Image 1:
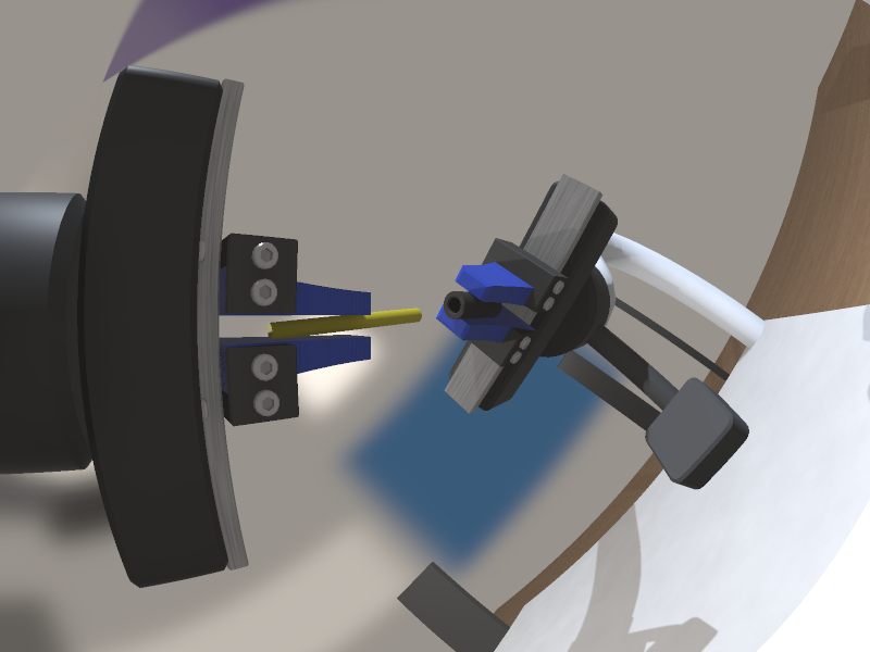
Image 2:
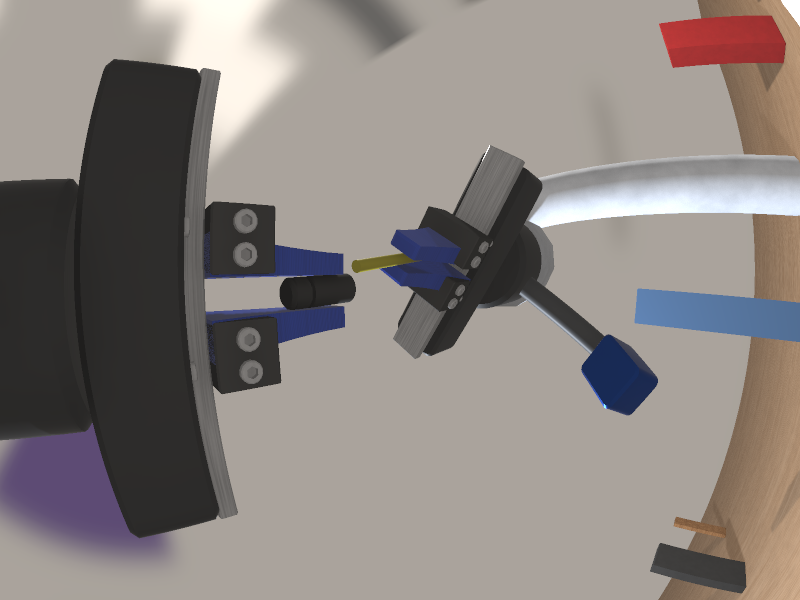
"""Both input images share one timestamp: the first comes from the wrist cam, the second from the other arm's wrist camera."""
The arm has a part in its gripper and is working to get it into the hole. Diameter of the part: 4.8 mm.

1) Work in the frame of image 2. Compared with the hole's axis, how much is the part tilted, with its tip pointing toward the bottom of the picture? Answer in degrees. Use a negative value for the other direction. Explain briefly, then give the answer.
Tip at (356, 266)
30 mm back along its center line: (405, 258)
If it were straight, that would be at (406, 264)
The difference has a component of 6.2 px toward the top of the picture
At about 2.3 px/mm, that's 6.2 / 2.3 = 2.7 mm
Its tail end leans asin(2.7 / 30) = 5° that way, so its tip points toward the bottom of the picture
=> 5
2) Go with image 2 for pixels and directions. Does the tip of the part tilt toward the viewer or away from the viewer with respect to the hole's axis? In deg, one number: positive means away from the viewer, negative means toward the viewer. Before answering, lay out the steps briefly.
Tip at (356, 266)
30 mm back along its center line: (405, 258)
If it were straight, that would be at (406, 264)
The difference has a component of 1.3 px away from the viewer
At about 1.81 px/mm, that's 1.3 / 1.81 = 0.7 mm
Its tail end leans asin(0.7 / 30) = 1° that way, so its tip points toward the viewer
=> -1
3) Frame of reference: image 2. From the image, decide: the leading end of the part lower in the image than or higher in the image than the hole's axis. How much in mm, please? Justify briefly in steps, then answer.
Tip at (356, 266), hole at (346, 287)
Gap along the axis ≈ 9.9 mm
Pushed straight in, it lands at (335, 267)
Its miss has a component of 21.2 px toward the top of the picture
Scale that way ≈ 2.91 px/mm
Offset = 21.2 / 2.91 = 7.3 mm
=> higher, 7.3 mm
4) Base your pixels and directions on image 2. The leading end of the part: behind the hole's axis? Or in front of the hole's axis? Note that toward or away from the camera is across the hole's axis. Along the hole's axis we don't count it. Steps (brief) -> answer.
Image 2: tip at (356, 266), hole at (346, 287)
Image 1: tip at (417, 315), hole at (453, 305)
Let g be the gap along the axis, d the offset away from image 2's camera, and s the offset downward in image 2
s ≈ -7.3 mm
In image 2 it looks 4.5 mm out along the axis: 0.75 g - 0.66 d - 0.03 s = 4.5
In image 1 it looks 12.6 mm out along the axis: 0.65 g + 0.62 d - 0.43 s = 12.6
Solving: g = 10.0 mm, d = 4.8 mm
=> behind
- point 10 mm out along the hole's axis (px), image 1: (433, 305)
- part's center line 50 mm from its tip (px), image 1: (275, 330)
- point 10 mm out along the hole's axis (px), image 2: (366, 285)
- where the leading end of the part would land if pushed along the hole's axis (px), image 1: (437, 314)
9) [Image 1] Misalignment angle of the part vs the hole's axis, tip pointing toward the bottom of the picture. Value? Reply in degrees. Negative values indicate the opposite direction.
-3
